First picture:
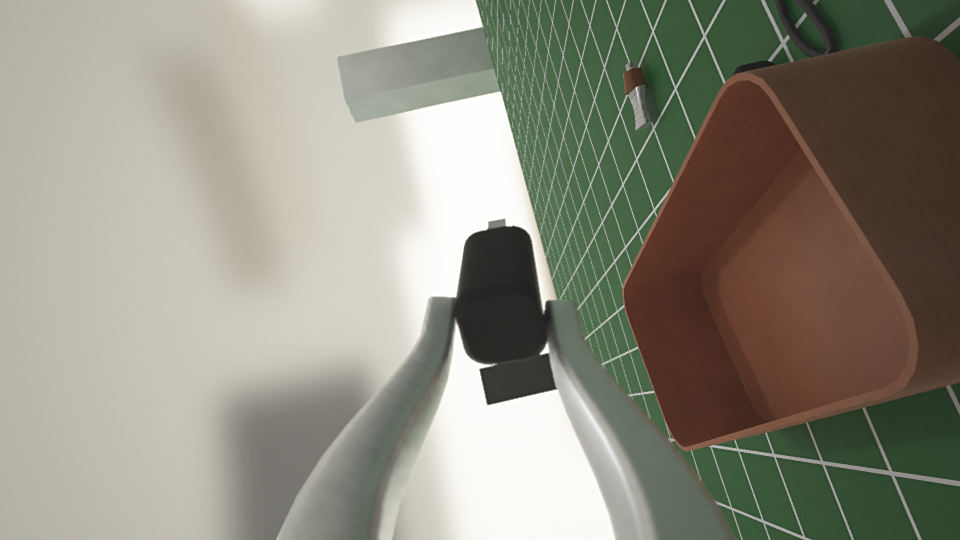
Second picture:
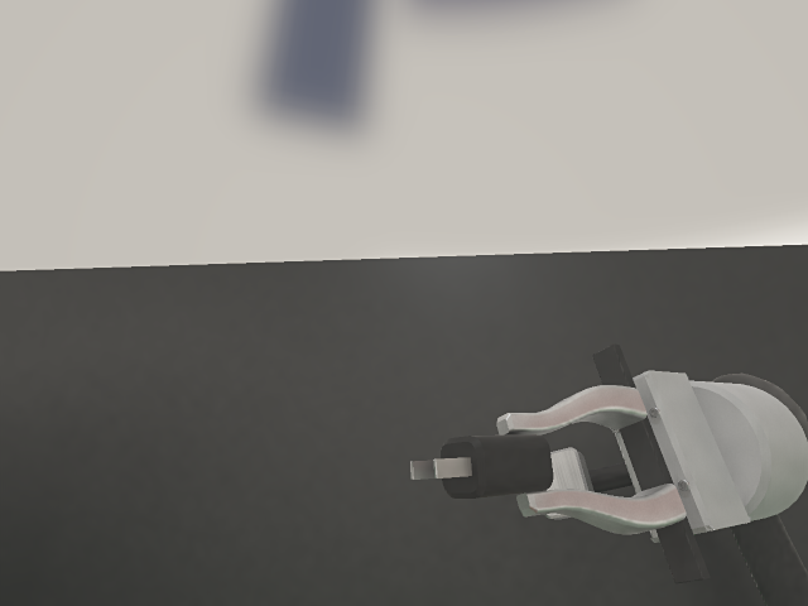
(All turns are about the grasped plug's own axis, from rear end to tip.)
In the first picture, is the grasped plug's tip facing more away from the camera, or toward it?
away
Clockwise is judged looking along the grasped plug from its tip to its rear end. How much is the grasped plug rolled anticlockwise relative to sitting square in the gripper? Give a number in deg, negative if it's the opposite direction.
-13
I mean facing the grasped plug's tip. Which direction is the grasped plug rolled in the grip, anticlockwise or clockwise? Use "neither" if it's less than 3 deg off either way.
clockwise
